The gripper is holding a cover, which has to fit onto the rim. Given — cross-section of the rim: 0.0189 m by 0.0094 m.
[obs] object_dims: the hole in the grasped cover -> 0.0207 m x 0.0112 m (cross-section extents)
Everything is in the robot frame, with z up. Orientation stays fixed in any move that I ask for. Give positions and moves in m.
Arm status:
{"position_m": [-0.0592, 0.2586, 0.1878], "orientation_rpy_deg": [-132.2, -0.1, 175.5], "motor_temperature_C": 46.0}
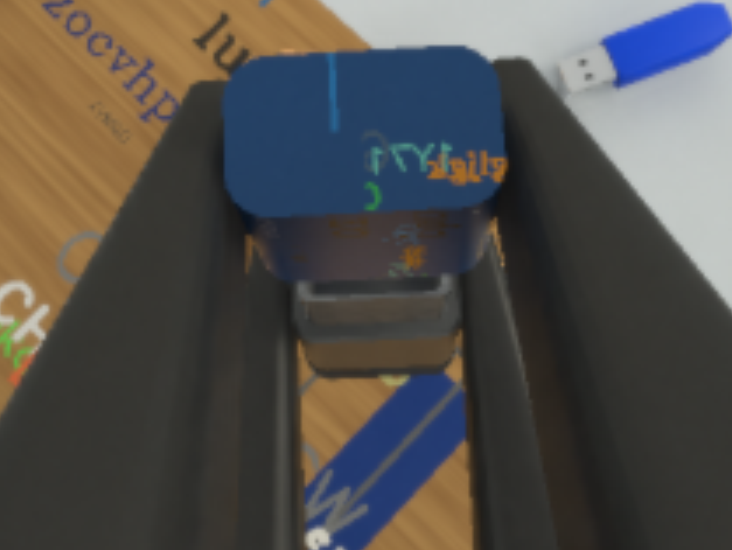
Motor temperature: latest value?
46.0 C
